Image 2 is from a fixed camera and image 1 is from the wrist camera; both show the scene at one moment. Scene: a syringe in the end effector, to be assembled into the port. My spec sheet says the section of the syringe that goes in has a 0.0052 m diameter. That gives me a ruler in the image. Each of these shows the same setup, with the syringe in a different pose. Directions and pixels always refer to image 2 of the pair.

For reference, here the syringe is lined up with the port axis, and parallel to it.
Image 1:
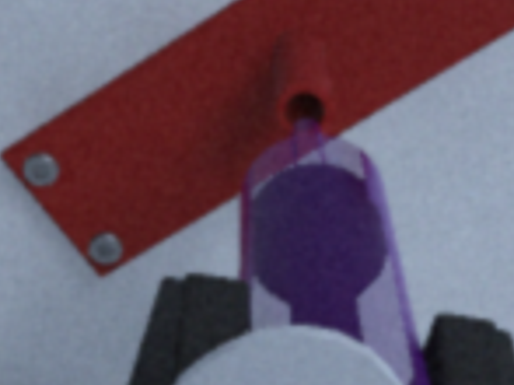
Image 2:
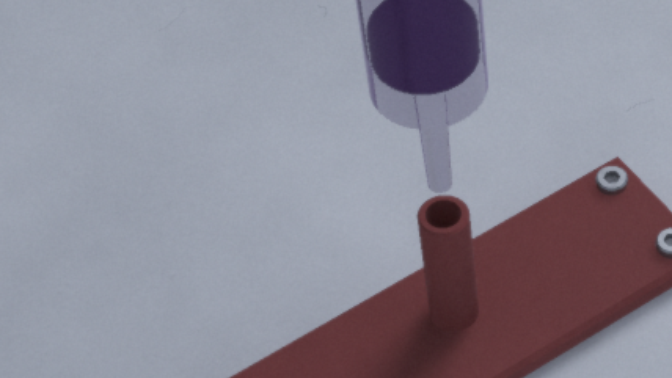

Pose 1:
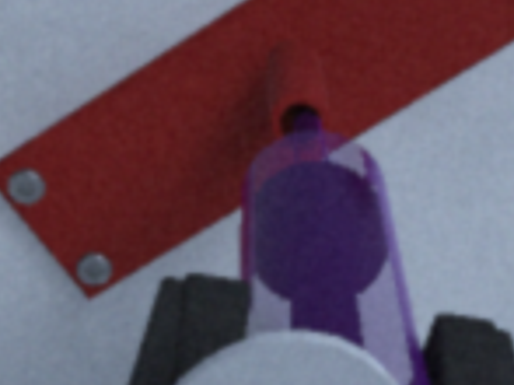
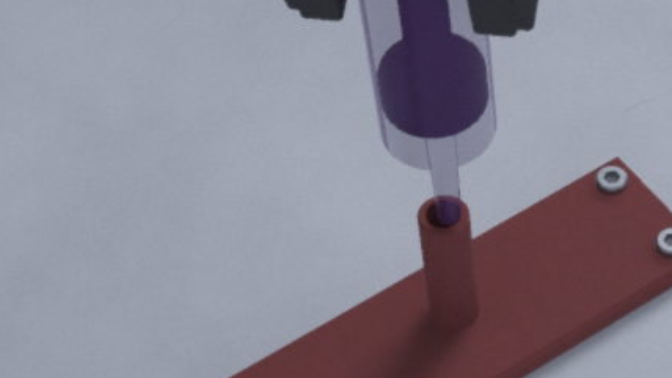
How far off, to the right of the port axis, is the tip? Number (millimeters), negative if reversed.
+1.1
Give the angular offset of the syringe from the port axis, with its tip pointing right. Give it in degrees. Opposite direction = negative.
+1
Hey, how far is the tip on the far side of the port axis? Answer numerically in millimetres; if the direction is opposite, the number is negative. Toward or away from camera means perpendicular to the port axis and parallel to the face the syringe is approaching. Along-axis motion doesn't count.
-0.6
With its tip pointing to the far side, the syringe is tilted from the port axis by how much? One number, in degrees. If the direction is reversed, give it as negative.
+2
